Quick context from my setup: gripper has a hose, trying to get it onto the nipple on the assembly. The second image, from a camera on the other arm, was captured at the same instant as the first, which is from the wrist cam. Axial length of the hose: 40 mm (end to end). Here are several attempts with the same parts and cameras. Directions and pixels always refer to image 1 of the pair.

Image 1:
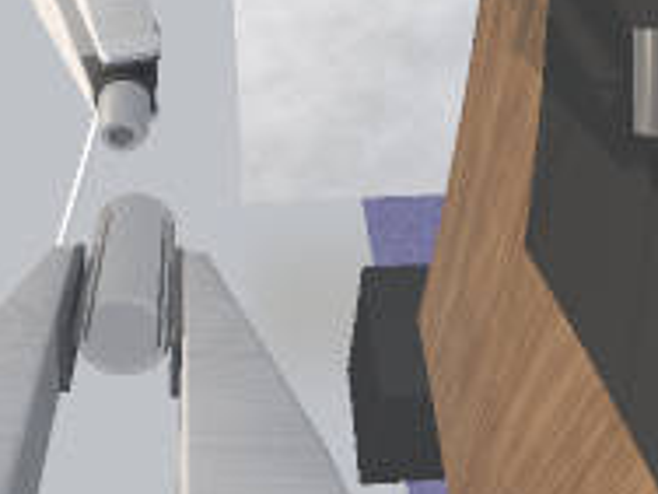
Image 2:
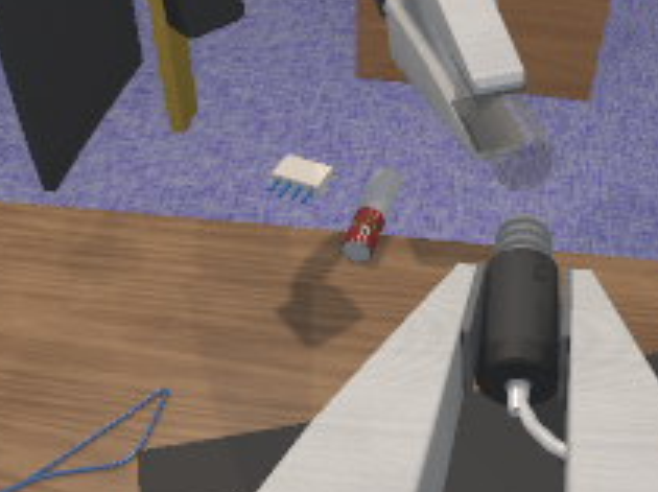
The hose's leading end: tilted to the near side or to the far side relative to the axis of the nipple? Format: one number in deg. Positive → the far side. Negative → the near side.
21.4
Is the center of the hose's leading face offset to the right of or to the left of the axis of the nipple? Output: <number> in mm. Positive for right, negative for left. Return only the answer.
4.5
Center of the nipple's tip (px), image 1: (121, 136)
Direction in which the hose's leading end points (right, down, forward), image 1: [0.06, -0.43, 0.90]

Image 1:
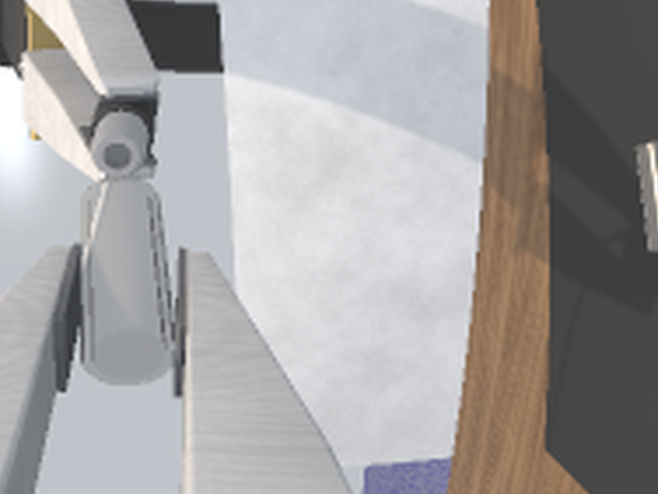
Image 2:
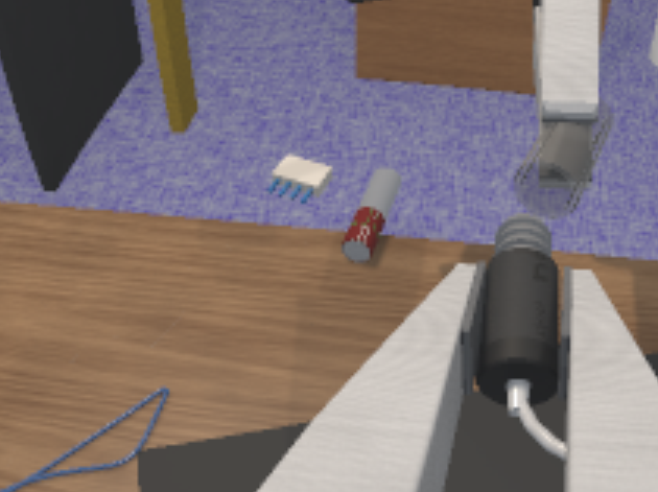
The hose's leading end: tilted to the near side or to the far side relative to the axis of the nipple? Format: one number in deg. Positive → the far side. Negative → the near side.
-14.3
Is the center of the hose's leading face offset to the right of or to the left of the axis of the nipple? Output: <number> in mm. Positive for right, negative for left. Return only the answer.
2.6
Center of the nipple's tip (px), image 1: (117, 156)
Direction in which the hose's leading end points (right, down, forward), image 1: [-0.05, -0.65, 0.76]

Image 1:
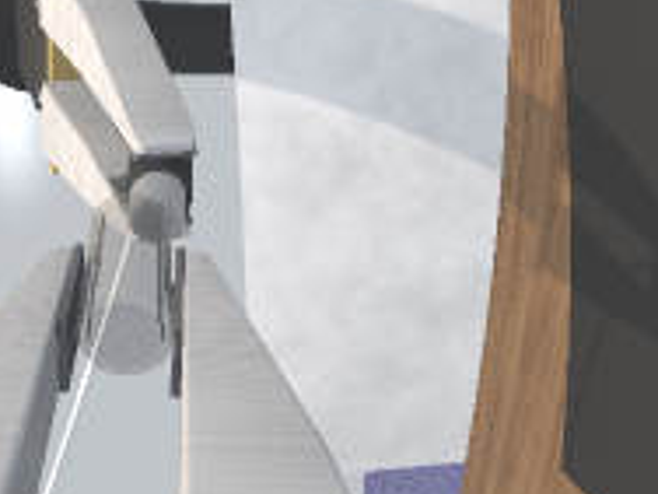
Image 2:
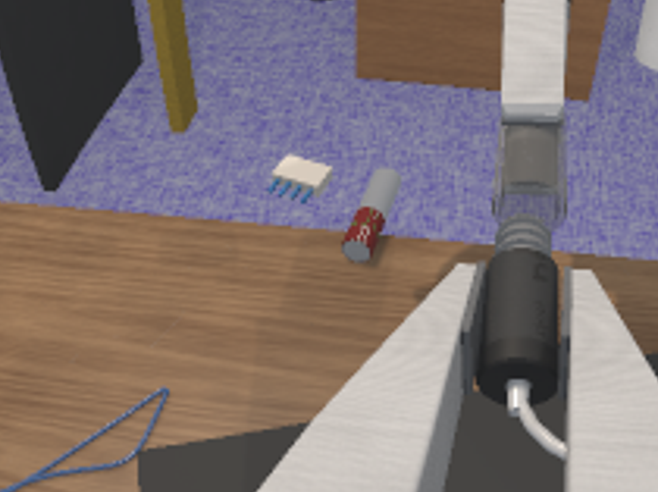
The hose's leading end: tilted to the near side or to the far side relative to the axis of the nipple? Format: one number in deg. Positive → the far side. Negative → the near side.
0.0
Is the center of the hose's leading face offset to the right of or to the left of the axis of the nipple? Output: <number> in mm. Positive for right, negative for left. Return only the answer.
-5.2
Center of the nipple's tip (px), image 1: (155, 223)
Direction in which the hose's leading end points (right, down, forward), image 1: [0.02, -0.44, 0.90]

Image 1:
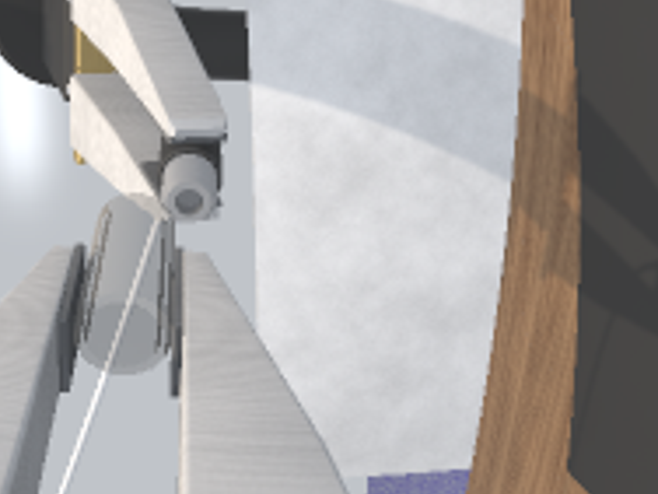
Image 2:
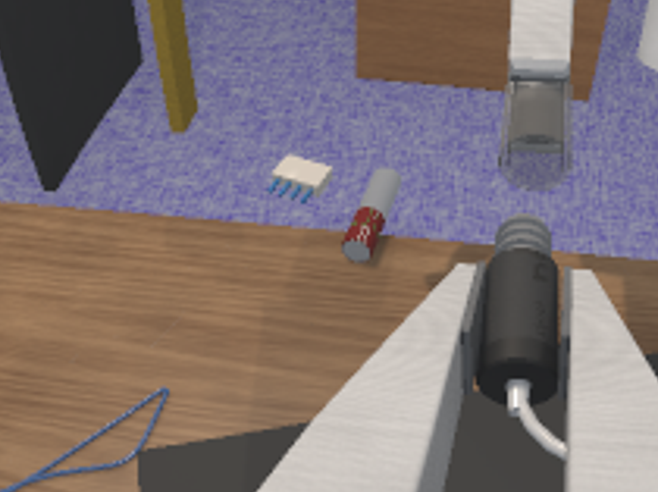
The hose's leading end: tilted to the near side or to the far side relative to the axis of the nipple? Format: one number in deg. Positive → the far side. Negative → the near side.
-0.6
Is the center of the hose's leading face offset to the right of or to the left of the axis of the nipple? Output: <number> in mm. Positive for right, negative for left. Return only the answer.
-10.7
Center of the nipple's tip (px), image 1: (189, 202)
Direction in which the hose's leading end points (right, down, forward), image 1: [0.06, -0.43, 0.90]
